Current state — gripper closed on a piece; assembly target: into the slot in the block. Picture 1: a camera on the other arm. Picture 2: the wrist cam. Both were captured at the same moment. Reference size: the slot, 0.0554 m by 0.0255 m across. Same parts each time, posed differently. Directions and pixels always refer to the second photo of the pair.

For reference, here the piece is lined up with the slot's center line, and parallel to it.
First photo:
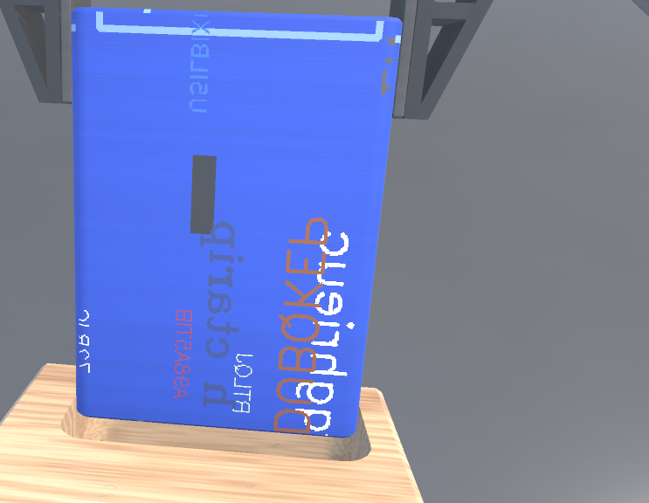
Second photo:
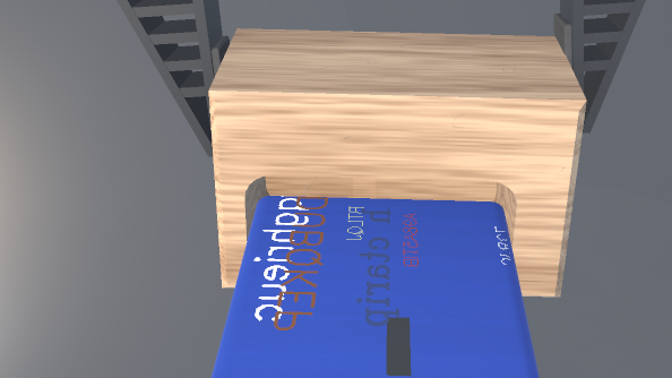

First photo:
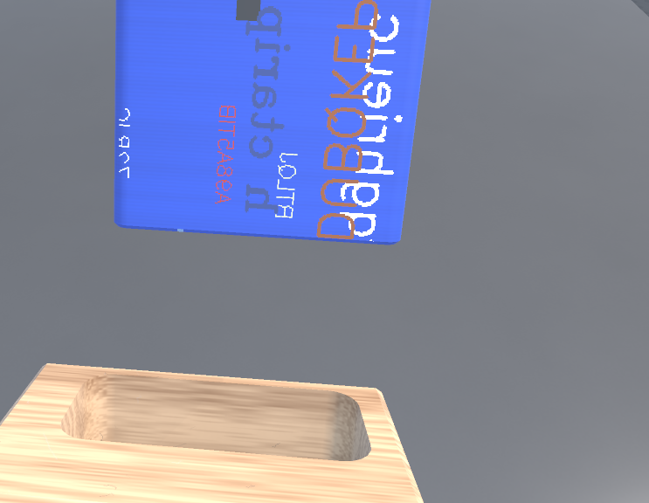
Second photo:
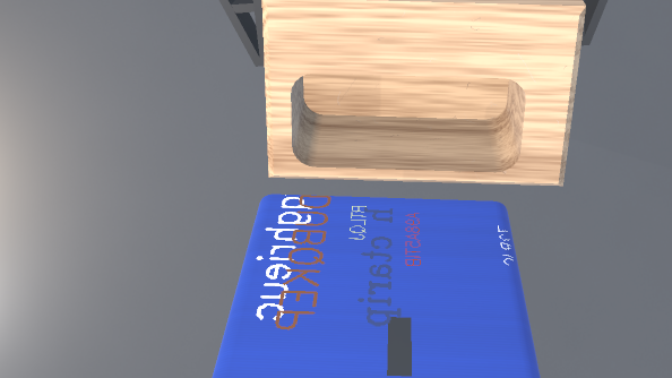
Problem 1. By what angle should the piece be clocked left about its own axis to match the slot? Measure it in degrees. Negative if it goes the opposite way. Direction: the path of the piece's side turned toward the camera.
0
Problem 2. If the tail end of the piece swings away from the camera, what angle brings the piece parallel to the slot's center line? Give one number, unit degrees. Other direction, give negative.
0
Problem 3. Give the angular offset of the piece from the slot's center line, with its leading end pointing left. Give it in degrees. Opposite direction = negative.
0
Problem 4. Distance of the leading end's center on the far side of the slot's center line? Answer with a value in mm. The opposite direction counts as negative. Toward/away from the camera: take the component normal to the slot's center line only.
6.9
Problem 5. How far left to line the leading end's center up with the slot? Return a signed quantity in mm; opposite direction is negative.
-5.3
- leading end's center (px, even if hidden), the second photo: (382,236)
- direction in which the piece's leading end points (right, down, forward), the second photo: [0.03, -0.40, 0.91]

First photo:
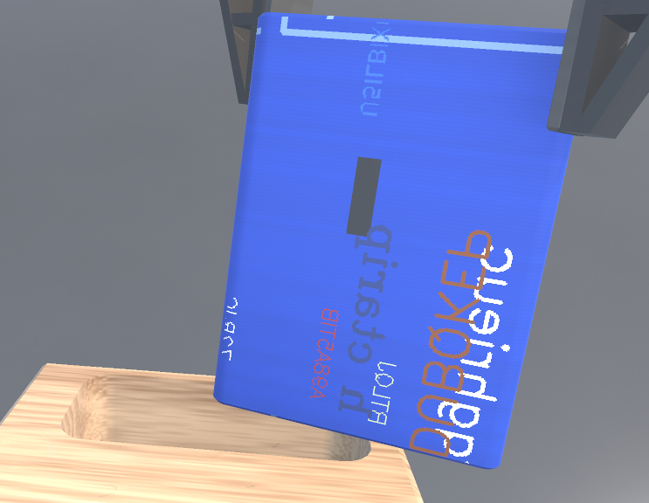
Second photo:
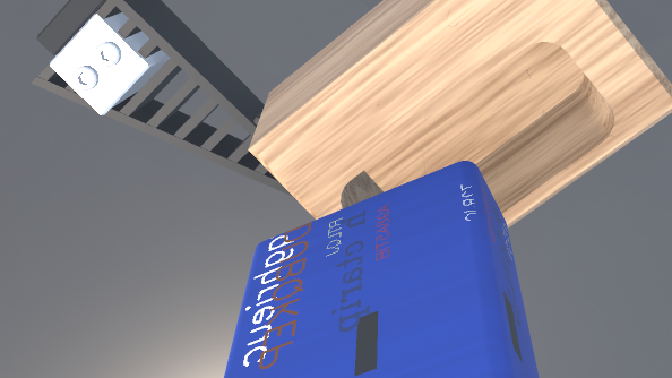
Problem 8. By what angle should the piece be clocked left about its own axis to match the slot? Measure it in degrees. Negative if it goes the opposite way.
14
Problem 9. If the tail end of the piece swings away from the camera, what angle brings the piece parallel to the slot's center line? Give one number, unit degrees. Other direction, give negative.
-5
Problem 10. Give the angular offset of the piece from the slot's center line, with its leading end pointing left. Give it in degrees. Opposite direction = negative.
-1
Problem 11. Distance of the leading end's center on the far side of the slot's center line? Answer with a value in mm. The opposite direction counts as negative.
14.4
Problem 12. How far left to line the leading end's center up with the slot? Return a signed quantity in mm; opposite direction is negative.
-20.6
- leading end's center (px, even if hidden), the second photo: (379,237)
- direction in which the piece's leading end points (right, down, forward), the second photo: [0.02, -0.40, 0.92]
